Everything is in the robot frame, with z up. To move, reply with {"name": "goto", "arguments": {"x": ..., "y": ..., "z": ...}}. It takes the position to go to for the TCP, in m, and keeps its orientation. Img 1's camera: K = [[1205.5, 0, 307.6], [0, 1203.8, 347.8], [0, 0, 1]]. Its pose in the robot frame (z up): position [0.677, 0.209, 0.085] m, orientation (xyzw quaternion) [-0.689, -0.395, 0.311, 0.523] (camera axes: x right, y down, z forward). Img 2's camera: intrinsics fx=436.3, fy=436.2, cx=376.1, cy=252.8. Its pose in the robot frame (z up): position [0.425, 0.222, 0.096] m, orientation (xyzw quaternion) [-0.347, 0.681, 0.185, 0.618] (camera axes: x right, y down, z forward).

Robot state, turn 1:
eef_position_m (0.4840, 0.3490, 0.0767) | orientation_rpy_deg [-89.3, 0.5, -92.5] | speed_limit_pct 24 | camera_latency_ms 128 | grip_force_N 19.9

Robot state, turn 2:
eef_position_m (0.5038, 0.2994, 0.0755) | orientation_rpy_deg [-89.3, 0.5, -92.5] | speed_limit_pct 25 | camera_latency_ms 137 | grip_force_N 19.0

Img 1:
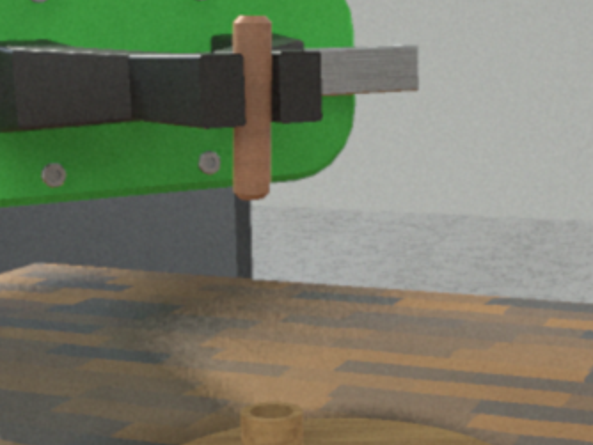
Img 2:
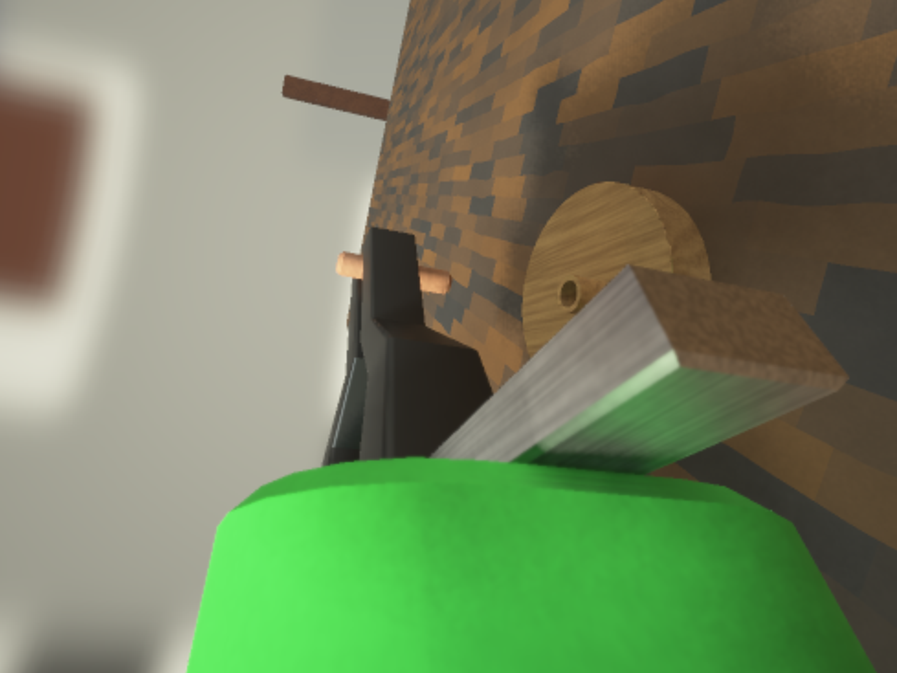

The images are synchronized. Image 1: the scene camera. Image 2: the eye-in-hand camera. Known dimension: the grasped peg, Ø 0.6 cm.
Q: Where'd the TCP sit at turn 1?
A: (0.4840, 0.3490, 0.0767)
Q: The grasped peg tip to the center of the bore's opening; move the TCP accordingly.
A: {"name": "goto", "arguments": {"x": 0.5081, "y": 0.2998, "z": 0.0397}}
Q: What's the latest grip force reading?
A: 19.0 N
